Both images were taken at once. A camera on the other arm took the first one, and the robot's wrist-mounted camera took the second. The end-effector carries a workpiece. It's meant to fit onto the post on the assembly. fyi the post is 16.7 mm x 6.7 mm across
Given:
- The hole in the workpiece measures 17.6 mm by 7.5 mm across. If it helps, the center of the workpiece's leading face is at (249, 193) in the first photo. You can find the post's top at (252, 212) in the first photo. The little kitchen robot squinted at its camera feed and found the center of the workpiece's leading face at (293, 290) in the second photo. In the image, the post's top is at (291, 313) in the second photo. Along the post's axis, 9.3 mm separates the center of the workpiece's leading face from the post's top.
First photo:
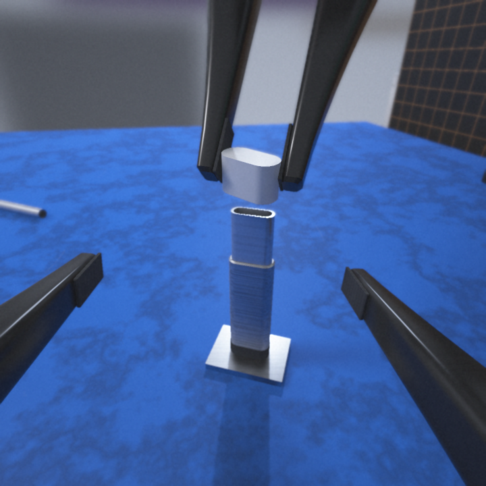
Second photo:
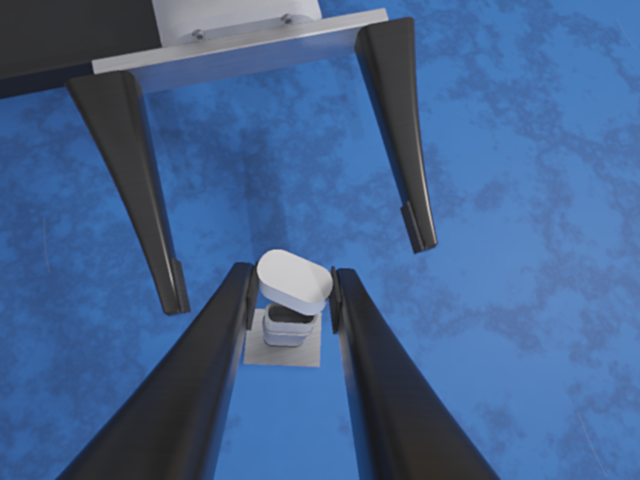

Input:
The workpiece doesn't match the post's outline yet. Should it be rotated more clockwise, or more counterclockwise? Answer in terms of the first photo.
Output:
It should be rotated more counterclockwise.

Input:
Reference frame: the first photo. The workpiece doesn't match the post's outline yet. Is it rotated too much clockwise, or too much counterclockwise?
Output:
It's rotated too much clockwise.

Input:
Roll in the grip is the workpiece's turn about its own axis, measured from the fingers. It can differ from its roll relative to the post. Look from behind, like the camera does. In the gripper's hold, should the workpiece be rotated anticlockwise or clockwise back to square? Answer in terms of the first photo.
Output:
It should be rotated anticlockwise by 21 degrees.

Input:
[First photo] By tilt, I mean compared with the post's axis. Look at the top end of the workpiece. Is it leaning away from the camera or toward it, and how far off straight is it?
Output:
Toward the camera, 5 degrees

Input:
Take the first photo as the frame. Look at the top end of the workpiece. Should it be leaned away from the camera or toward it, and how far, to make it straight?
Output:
Away from the camera, 5 degrees

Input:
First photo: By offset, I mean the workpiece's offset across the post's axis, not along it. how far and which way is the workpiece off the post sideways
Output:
1.2 mm left

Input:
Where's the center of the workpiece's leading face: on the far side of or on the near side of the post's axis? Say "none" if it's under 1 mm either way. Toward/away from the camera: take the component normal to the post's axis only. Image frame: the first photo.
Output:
Near side

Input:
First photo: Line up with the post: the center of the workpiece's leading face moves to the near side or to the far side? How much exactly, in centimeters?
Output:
0.53 cm to the far side

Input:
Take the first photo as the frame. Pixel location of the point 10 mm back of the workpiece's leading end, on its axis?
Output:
(250, 165)

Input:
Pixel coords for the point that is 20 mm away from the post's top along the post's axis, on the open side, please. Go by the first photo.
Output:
(253, 158)

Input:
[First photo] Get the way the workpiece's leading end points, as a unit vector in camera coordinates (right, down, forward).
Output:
[-0.01, 0.82, 0.57]

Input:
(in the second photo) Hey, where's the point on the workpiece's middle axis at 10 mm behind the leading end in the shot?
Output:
(294, 279)

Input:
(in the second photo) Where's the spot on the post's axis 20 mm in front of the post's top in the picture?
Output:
(295, 302)

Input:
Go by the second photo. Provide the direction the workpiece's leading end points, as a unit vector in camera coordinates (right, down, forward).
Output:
[-0.09, 0.41, 0.91]

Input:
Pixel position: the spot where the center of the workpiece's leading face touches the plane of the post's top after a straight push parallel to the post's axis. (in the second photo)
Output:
(291, 296)

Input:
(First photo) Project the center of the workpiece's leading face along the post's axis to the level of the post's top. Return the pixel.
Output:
(249, 218)

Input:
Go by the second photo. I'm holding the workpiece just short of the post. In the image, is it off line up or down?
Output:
up

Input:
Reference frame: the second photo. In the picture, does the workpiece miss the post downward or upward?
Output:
It misses upward in the picture.

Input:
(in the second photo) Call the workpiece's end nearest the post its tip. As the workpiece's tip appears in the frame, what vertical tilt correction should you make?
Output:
Tip tilted up

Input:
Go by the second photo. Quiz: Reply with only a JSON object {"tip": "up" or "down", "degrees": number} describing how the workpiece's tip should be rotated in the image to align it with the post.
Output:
{"tip": "up", "degrees": 5}

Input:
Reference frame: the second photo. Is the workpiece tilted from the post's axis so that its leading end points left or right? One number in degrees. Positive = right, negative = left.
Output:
1
